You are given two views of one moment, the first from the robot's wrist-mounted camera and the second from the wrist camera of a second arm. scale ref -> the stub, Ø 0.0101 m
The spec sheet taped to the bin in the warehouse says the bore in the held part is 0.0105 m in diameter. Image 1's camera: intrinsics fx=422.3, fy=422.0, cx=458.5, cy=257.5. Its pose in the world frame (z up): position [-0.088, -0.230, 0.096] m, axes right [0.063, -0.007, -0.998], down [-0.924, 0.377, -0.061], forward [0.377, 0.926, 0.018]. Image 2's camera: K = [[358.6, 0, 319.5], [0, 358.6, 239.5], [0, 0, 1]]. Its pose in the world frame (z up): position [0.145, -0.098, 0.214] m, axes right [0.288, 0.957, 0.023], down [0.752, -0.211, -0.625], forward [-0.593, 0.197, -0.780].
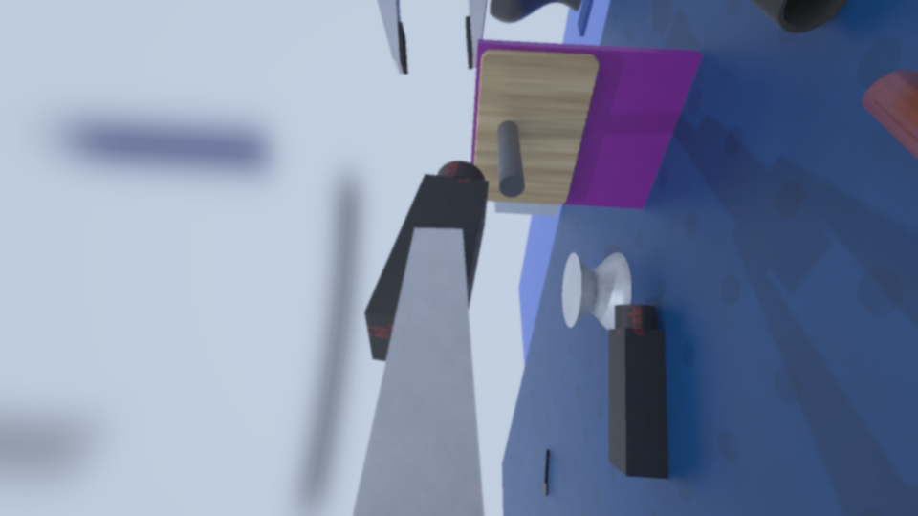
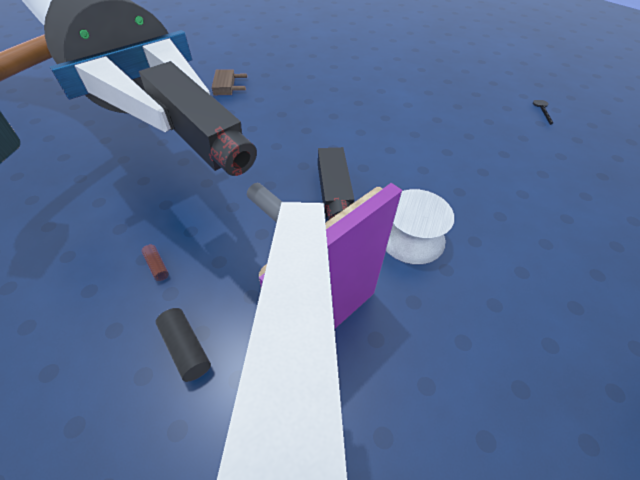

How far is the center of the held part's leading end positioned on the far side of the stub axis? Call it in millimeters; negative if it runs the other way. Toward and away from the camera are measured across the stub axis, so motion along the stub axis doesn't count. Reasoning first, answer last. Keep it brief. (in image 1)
Image 1: leading end at x=460, y=183, stub at x=511, y=186
Image 2: leading end at x=241, y=160, stub at x=254, y=190
Let g be the gap along the axis, d the offset away from image 1's camera, and s the offset to the right in image 1
s ≈ -19.6 mm
In image 1 it looks -3.2 mm out along the axis: 0.52 g + 0.85 d + 0.09 s = -3.2
In image 2 it looks 14.3 mm out along the axis: 0.78 g - 0.34 d - 0.53 s = 14.3
Solving: g = 3.4 mm, d = -3.8 mm
Final answer: -3.8
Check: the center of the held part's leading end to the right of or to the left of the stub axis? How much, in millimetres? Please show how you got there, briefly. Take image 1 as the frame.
Leading end at x=460, y=183, stub at x=511, y=186
Gap along the axis ≈ 3.4 mm
Pushed straight on, it lands at x=461, y=178
Its miss has a component of 50.7 px left
Scale that way ≈ 2.58 px/mm
Offset = 50.7 / 2.58 = 19.7 mm
Final answer: left, 19.7 mm
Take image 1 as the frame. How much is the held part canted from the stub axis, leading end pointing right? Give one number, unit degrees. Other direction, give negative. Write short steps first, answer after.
Leading end at x=460, y=183
20 mm back along its center line: x=451, y=212
If it were straight, that would be at x=457, y=213
The difference has a component of 6.0 px left
At about 2.89 px/mm, that's 6.0 / 2.89 = 2.1 mm
Its tail end leans asin(2.1 / 20) = 6° that way, so its leading end points right
Final answer: +6
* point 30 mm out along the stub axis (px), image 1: x=515, y=233
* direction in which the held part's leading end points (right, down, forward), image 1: [0.16, -0.65, 0.75]
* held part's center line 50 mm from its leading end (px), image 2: x=186, y=108
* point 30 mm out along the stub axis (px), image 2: x=222, y=163
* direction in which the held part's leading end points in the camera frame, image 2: [0.68, 0.64, -0.36]
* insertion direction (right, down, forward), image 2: [0.69, 0.58, -0.44]
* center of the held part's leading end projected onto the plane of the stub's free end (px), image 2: x=245, y=163
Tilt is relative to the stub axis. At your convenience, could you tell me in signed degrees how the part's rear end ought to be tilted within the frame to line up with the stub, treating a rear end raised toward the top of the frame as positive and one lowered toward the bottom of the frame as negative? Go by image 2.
-3°
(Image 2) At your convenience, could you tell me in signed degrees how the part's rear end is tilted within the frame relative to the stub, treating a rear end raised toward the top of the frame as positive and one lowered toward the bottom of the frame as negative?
+3°
